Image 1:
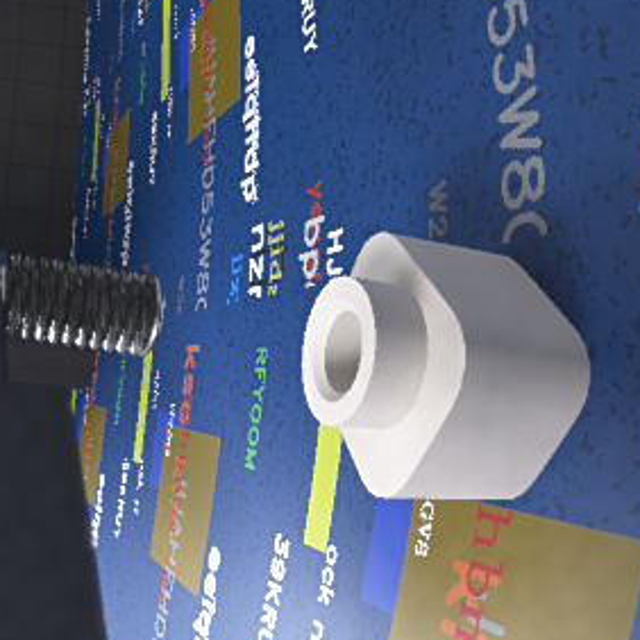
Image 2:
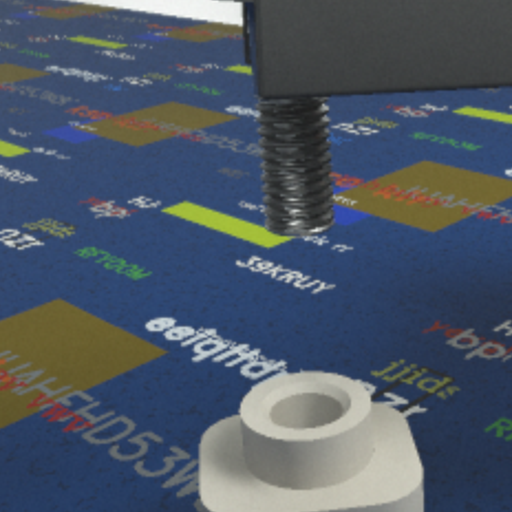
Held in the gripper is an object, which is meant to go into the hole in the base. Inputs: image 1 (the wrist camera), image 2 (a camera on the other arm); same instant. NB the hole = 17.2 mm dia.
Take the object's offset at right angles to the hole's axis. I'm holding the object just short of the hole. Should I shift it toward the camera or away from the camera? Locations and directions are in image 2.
I should shift it toward the camera.
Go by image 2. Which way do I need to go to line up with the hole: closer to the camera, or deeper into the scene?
Closer to the camera.
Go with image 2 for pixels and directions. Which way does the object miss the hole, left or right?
right
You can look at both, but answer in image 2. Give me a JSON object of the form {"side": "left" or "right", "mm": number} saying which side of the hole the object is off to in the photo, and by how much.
{"side": "right", "mm": 2}
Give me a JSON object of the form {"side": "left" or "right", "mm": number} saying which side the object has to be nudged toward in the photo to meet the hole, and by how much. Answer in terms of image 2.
{"side": "left", "mm": 2}
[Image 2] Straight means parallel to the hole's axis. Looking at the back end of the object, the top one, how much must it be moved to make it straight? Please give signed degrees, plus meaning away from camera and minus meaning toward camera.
-3°
